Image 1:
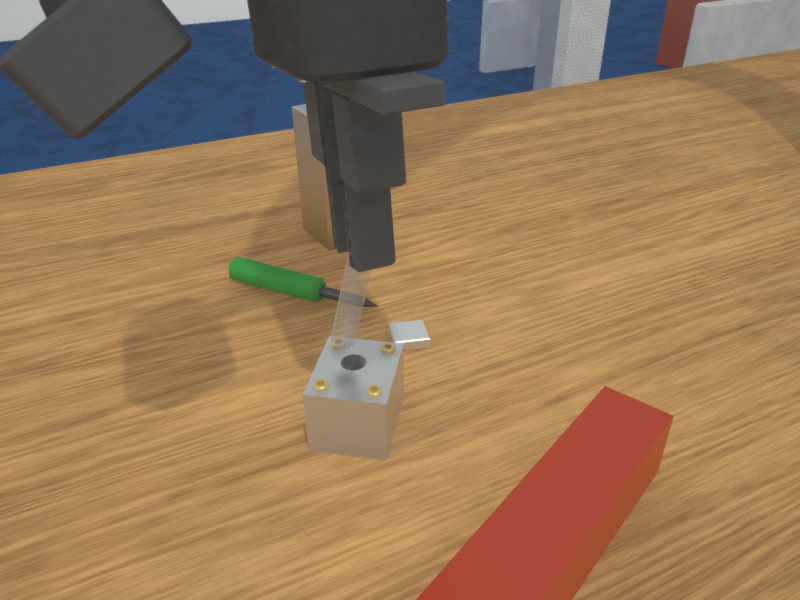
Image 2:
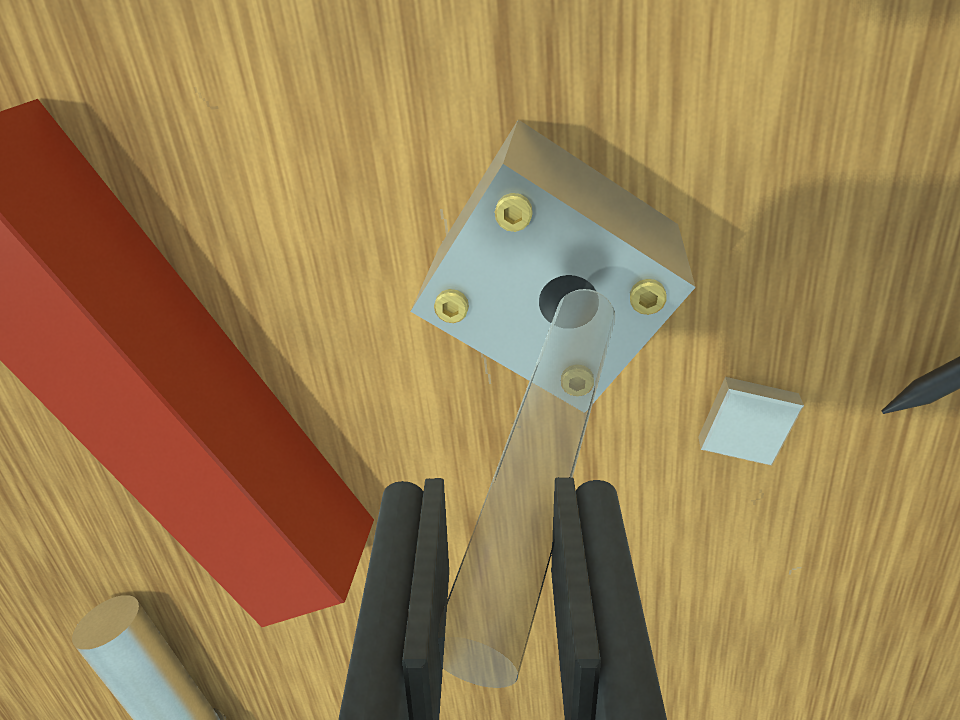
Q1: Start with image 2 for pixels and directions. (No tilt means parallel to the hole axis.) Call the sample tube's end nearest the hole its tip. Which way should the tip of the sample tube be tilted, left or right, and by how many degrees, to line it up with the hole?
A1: Left, 10 degrees
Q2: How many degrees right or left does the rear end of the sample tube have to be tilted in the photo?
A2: 10° right.
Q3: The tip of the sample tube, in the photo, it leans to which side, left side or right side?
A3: right
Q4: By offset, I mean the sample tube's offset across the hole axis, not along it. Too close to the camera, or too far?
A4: Too close.
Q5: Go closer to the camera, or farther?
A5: Farther.
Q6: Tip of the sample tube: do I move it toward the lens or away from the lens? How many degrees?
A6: Away from the lens, 9°
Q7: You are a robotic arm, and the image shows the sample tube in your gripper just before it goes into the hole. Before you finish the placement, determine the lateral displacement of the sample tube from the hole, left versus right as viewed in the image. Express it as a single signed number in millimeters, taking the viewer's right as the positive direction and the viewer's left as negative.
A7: +3.1 mm
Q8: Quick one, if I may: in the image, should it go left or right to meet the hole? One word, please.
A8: left
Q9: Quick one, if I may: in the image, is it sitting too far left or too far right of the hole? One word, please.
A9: right
